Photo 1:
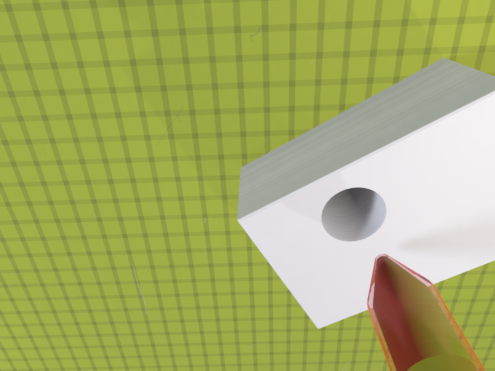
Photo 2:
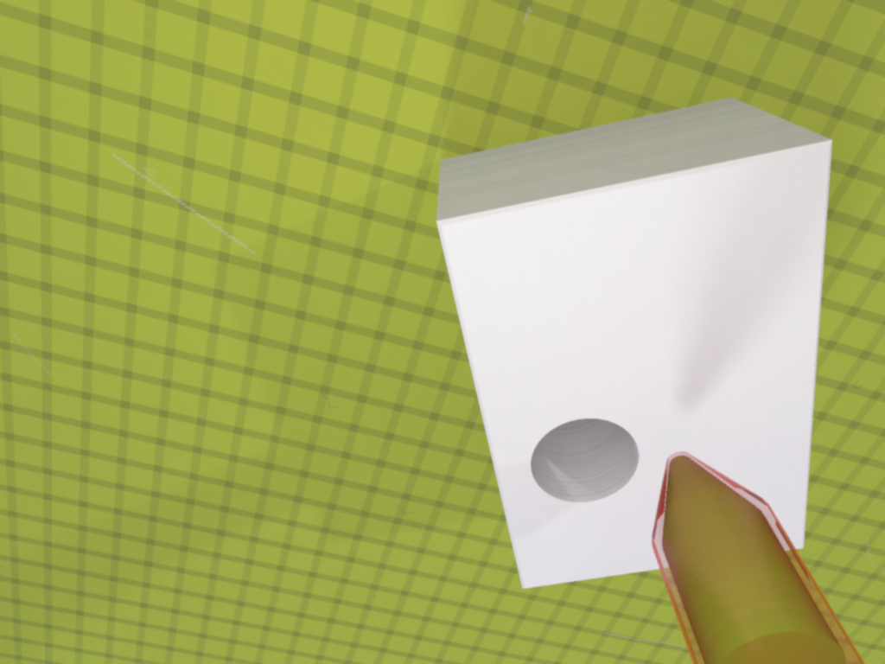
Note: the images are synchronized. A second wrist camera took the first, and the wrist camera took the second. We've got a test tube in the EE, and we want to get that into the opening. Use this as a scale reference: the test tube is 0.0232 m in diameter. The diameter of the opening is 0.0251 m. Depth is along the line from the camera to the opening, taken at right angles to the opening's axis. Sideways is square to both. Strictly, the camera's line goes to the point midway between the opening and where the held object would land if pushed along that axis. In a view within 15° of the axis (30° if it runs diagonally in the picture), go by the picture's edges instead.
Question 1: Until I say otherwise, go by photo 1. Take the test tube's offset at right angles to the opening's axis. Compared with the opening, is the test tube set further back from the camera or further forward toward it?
Further back
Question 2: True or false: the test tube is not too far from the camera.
False
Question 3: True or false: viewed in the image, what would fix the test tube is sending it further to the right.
False
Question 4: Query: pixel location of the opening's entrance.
(353, 215)
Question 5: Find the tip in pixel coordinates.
(382, 259)
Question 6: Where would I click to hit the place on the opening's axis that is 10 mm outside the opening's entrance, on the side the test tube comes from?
(360, 230)
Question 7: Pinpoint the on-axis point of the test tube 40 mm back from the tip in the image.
(424, 348)
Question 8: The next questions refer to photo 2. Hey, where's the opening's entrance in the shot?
(584, 462)
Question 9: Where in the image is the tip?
(679, 461)
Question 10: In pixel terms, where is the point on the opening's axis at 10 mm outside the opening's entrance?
(592, 492)
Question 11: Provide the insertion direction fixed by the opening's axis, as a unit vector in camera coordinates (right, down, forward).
[0.00, -0.48, 0.88]
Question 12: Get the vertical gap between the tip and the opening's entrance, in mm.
6.8 mm
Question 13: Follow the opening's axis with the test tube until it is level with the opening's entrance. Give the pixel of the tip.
(670, 442)
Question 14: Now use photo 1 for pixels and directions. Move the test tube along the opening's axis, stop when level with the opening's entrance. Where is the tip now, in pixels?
(376, 248)
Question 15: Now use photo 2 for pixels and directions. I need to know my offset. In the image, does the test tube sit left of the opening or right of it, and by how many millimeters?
Right of it, 19.7 mm
